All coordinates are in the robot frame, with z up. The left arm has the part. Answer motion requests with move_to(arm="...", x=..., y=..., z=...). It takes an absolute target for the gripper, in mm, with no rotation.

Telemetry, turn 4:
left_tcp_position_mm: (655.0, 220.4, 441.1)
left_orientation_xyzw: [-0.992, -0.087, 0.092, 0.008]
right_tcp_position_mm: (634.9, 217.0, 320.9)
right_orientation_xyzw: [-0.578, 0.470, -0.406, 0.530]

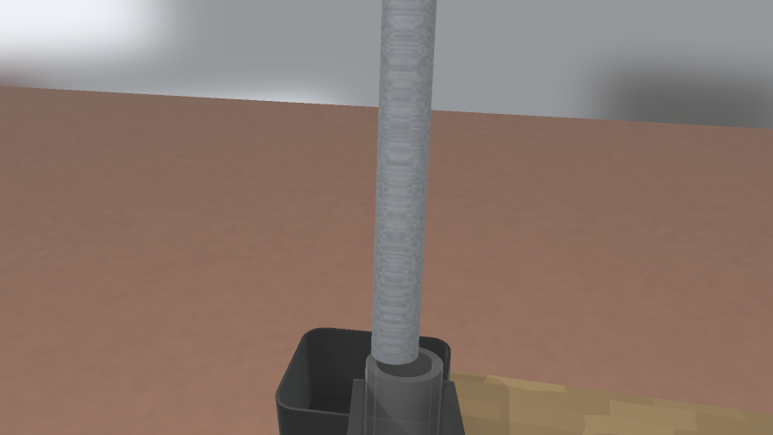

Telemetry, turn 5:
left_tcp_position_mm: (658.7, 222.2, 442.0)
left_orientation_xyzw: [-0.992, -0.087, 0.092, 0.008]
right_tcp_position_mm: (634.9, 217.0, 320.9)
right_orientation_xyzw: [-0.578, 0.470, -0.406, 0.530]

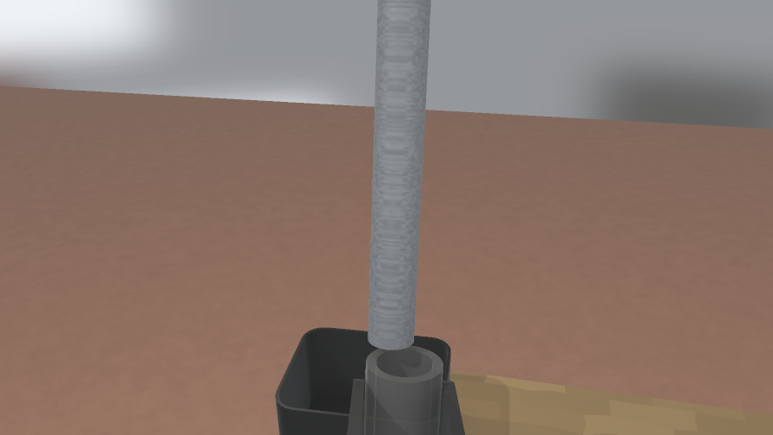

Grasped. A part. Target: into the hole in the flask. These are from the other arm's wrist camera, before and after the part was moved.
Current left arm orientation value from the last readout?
[-0.992, -0.087, 0.092, 0.008]
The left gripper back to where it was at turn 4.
move_to(arm="left", x=655.0, y=220.4, z=441.1)
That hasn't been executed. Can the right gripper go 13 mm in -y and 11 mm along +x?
move_to(arm="right", x=645.9, y=204.0, z=320.9)
